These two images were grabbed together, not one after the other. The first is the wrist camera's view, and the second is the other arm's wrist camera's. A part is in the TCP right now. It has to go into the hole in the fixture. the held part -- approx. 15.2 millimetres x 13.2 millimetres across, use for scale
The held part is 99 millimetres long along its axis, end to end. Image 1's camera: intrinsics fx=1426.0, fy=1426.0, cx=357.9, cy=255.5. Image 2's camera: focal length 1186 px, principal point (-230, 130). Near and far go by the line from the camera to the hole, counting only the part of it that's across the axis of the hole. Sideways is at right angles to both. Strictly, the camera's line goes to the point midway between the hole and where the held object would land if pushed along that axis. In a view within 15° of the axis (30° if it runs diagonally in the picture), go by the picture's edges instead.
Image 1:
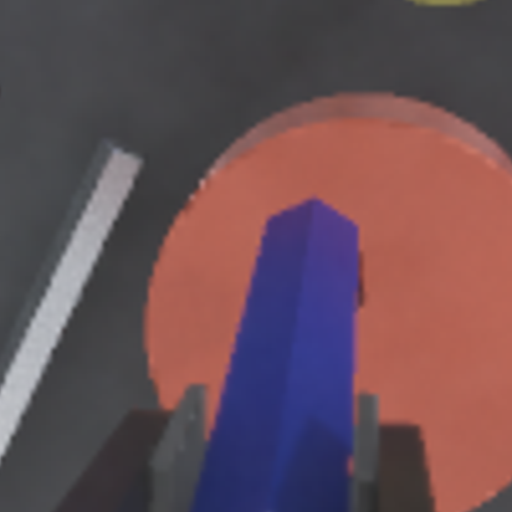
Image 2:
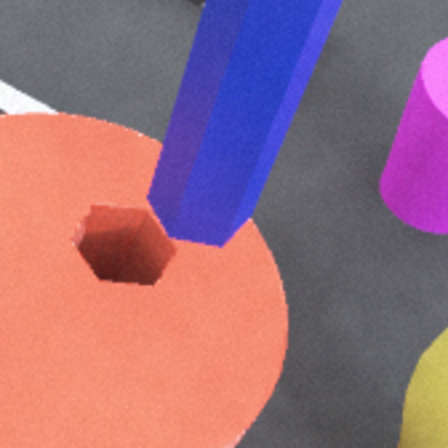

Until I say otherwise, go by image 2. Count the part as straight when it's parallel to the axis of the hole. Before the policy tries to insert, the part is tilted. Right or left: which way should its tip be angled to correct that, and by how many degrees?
Left, 4 degrees
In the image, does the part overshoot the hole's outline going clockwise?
Yes.
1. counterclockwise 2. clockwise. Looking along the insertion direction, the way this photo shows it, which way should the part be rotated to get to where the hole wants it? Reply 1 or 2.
1
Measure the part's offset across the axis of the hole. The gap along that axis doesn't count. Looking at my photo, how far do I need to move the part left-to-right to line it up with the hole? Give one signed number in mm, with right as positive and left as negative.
-7.8 mm
